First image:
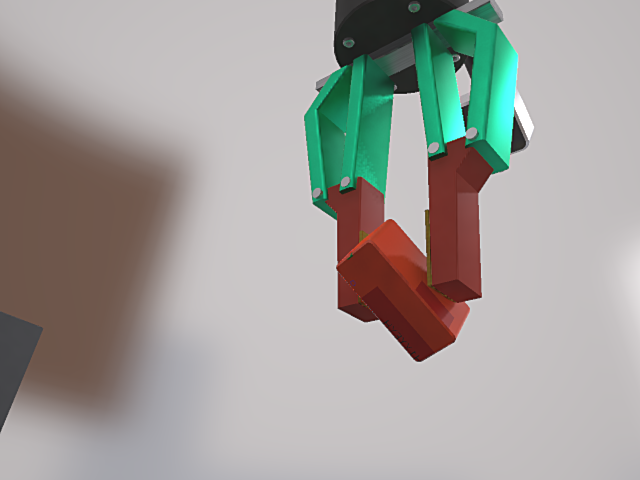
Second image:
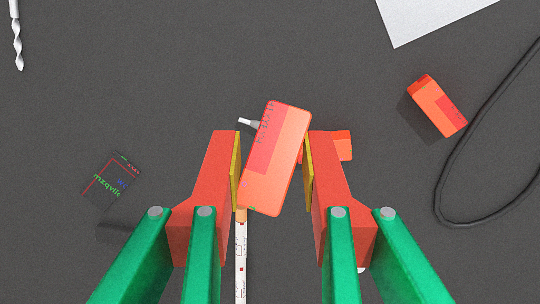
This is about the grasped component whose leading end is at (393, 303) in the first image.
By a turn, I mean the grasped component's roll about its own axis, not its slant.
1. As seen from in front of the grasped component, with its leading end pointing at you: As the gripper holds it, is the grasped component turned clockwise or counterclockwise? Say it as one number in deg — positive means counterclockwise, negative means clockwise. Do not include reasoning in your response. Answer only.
19

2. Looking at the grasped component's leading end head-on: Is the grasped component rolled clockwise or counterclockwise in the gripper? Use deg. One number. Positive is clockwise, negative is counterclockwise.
-19

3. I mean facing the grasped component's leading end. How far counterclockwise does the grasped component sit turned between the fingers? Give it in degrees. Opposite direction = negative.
19
